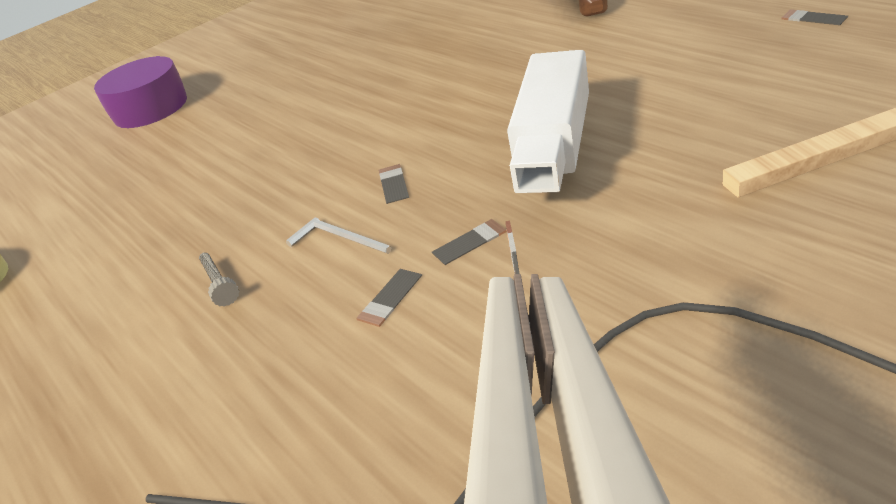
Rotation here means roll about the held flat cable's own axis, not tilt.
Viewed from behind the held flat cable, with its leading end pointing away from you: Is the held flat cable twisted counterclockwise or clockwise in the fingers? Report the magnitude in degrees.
9° counterclockwise
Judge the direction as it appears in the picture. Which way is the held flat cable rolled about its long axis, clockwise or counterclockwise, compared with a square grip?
counterclockwise
